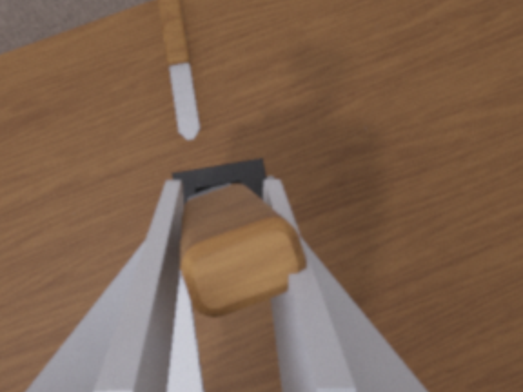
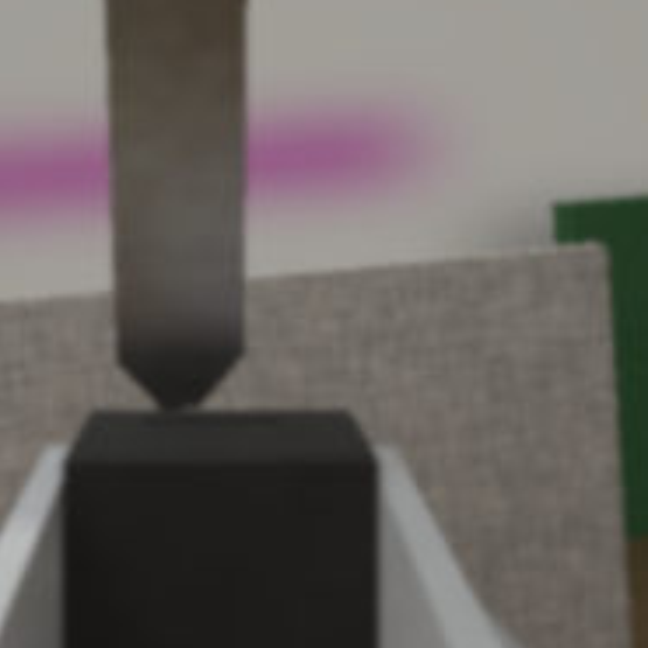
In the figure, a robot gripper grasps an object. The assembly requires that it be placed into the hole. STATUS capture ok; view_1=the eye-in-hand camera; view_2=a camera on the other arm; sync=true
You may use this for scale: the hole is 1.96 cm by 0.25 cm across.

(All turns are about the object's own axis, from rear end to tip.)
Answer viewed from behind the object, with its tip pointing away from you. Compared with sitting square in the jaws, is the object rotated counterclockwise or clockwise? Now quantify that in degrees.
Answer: Counterclockwise, 18.1°

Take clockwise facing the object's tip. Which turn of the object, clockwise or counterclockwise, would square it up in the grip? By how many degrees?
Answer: Counterclockwise, 18.1°

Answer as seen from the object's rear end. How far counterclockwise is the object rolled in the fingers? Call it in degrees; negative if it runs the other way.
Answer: 18.1

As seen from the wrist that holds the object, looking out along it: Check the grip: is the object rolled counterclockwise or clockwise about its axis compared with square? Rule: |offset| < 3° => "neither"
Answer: Counterclockwise
